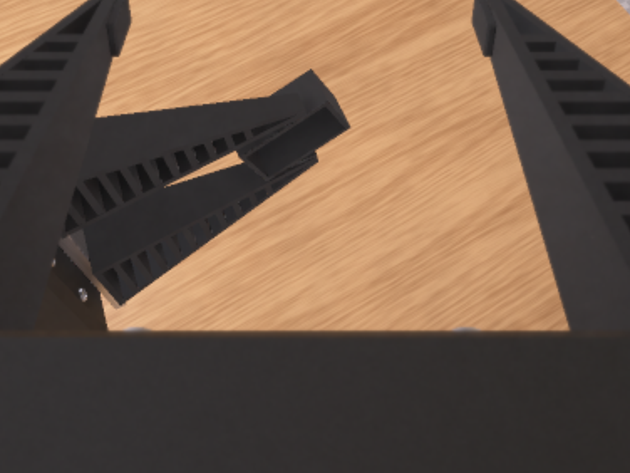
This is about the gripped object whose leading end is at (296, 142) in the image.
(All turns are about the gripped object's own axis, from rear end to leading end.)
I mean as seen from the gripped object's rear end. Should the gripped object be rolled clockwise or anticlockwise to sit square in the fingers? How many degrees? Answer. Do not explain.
18° anticlockwise

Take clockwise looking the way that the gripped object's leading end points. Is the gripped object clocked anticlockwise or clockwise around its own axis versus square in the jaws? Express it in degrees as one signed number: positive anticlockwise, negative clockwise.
-18

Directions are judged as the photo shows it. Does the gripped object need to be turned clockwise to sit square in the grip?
yes

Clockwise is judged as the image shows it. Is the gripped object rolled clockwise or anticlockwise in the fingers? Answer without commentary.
anticlockwise
